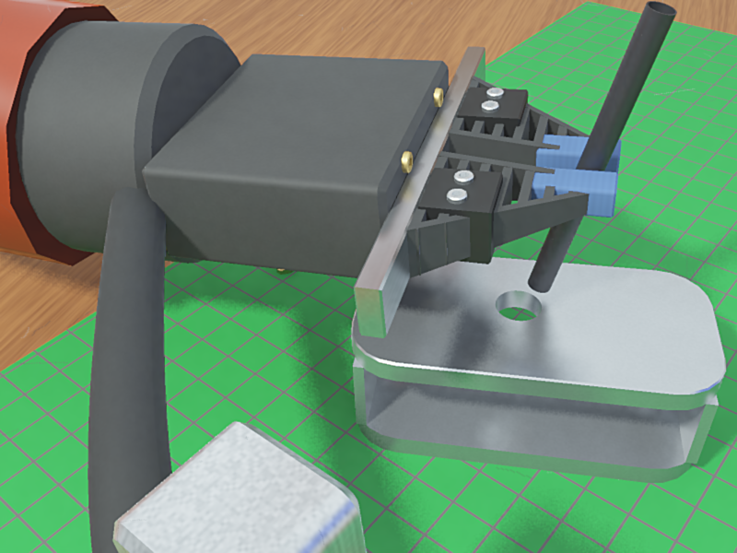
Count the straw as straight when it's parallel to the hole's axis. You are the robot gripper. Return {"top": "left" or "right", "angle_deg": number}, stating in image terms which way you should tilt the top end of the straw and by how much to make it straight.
{"top": "left", "angle_deg": 12.4}
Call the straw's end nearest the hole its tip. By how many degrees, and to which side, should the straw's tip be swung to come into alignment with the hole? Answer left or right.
12.4 degrees, right
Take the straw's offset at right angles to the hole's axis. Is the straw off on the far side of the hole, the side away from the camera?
Yes
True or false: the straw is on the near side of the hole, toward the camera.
False
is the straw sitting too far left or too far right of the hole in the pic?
too far right
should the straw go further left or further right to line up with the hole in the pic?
further left
